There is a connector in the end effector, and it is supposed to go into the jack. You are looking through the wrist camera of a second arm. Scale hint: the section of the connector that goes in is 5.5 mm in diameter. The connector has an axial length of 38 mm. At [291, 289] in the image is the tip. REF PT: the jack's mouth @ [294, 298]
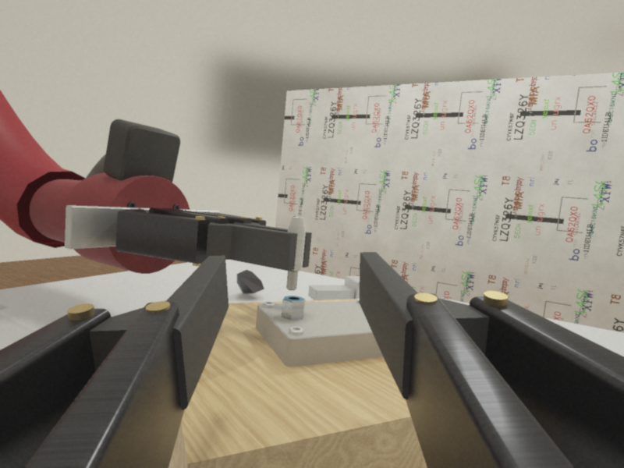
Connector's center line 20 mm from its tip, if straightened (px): [294, 251]
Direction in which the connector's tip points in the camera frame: [-0.09, 0.99, 0.09]
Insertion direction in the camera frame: [-0.09, 0.99, 0.09]
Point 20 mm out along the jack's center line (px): [297, 260]
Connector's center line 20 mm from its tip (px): [294, 251]
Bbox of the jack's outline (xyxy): [288, 297, 299, 300]
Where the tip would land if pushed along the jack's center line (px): [290, 297]
